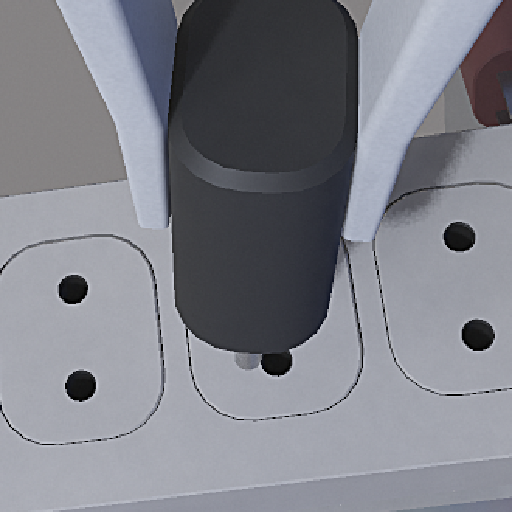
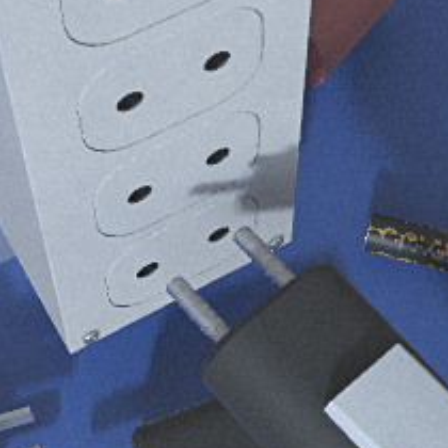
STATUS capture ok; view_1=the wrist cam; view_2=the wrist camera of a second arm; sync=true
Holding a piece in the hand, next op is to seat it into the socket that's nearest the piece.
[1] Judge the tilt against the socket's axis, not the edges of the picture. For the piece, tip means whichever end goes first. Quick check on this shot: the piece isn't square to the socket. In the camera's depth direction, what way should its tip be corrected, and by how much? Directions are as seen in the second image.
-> Away from the camera, 10°
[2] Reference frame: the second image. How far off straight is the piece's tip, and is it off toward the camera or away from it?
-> 10°, toward the camera
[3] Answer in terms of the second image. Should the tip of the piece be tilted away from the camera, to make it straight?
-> Yes
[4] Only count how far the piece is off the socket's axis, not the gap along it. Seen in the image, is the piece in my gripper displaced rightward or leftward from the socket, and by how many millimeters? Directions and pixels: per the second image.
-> Leftward, 4 mm
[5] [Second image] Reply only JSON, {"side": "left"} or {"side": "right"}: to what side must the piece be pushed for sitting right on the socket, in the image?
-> {"side": "right"}
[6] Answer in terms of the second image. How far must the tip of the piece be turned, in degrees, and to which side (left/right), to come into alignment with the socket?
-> 11 degrees, right
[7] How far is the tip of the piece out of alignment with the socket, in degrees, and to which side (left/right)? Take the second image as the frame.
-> 11 degrees, left
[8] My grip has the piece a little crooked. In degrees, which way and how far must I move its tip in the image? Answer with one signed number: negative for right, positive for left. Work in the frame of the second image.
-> -11°
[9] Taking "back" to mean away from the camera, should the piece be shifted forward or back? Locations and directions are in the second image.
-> back
